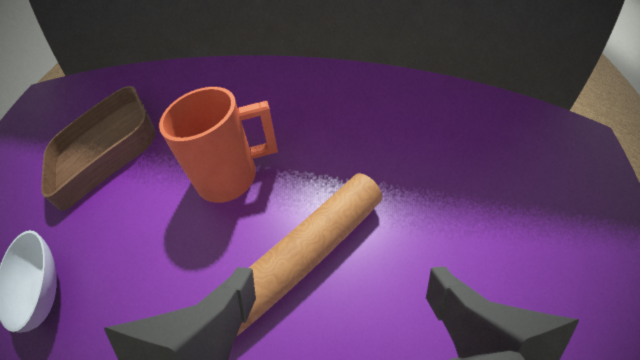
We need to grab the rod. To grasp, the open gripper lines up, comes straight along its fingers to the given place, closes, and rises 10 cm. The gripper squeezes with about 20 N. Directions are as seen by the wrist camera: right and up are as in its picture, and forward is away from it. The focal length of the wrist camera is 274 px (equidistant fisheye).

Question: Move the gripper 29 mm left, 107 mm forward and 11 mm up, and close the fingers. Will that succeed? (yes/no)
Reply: no

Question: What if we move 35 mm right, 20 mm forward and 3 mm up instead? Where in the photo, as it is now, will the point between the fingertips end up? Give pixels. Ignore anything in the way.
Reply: (407, 264)

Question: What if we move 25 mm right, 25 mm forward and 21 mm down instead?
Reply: (383, 302)

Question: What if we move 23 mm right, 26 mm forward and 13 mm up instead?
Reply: (383, 243)

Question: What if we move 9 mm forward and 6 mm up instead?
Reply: (341, 267)

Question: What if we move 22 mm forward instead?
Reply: (339, 270)

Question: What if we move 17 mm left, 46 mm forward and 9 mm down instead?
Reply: (307, 271)

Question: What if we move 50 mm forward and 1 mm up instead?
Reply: (336, 254)

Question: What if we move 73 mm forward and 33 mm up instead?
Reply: (334, 198)
